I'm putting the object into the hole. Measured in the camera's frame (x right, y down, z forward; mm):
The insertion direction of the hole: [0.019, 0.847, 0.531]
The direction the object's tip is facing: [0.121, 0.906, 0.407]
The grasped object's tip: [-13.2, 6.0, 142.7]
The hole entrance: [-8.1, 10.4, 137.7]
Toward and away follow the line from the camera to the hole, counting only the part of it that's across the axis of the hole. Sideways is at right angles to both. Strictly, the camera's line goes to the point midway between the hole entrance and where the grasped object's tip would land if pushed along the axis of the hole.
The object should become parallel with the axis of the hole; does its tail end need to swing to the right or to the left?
right
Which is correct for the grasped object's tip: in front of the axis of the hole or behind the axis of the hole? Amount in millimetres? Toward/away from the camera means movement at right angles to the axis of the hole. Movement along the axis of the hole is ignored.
7.1 mm behind
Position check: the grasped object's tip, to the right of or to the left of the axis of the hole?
left
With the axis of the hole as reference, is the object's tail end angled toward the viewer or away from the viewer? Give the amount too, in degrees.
8 degrees away
